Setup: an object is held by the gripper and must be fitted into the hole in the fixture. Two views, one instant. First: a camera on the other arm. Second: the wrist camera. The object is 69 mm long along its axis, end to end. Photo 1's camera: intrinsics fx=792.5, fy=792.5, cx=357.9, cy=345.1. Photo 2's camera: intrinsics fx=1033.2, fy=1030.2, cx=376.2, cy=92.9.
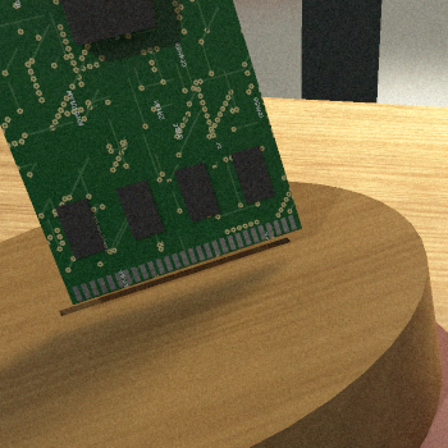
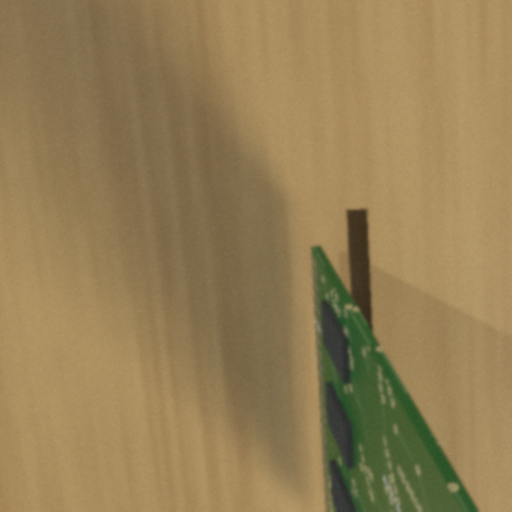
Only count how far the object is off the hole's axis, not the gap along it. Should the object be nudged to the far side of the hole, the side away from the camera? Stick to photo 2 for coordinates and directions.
No
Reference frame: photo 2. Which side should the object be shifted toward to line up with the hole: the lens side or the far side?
the lens side
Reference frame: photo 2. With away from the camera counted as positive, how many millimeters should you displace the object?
-3.6 mm
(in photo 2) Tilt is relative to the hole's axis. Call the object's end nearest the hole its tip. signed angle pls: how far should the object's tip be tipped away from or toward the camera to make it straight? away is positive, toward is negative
-2°
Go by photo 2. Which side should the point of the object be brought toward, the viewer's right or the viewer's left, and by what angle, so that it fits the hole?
The viewer's right, 16°
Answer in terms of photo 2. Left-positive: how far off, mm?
6.6 mm
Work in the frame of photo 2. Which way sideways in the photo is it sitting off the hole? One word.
left
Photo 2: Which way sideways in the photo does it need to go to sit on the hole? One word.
right
